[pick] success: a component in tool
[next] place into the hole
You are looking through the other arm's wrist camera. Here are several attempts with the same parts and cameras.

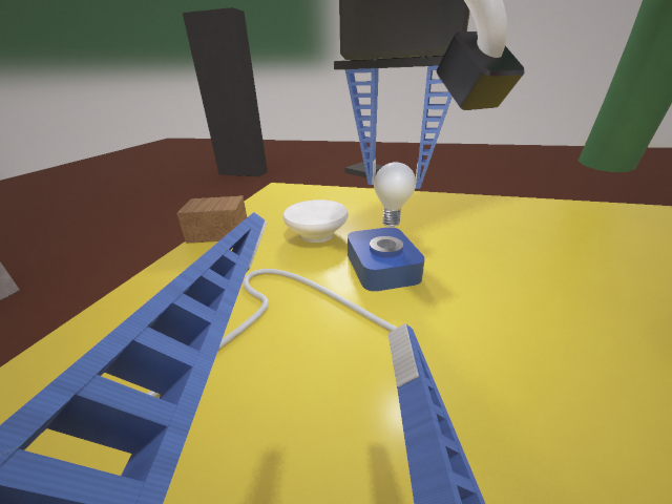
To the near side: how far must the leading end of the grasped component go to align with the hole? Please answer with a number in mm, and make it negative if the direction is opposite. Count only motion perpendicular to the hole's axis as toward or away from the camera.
16.1

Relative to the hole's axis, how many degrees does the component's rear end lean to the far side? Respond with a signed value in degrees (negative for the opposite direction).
2

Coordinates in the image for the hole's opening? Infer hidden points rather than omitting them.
(386, 243)

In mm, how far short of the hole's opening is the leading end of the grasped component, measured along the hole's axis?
13.8 mm

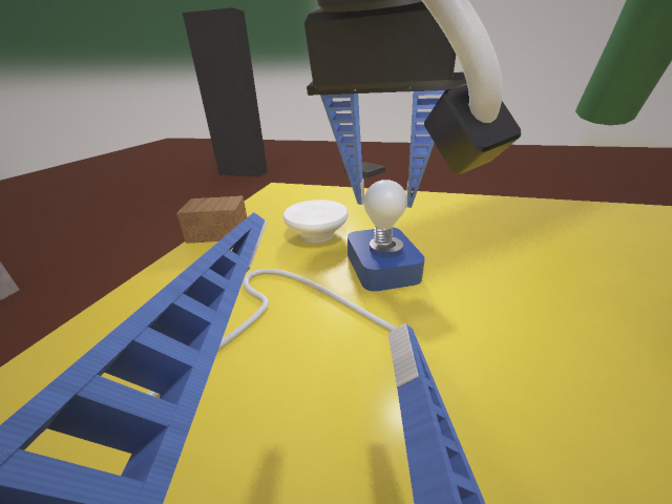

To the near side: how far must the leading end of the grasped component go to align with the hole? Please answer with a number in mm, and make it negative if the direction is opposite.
-2.5

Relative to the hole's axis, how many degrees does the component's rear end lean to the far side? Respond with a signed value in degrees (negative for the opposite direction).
0

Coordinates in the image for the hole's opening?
(386, 243)

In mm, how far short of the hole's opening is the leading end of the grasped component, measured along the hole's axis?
3.8 mm
